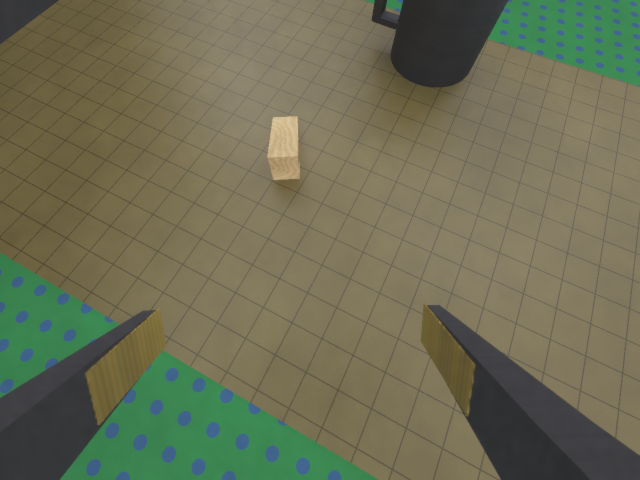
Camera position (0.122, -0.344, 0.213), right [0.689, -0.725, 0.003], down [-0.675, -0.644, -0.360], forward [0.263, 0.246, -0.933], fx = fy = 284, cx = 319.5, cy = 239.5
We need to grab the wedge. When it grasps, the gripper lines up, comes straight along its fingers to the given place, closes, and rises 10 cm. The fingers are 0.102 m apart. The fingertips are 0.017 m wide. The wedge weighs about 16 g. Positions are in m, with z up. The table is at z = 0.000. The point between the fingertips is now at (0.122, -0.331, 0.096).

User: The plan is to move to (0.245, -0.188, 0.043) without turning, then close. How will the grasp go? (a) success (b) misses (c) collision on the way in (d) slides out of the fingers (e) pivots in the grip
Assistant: b
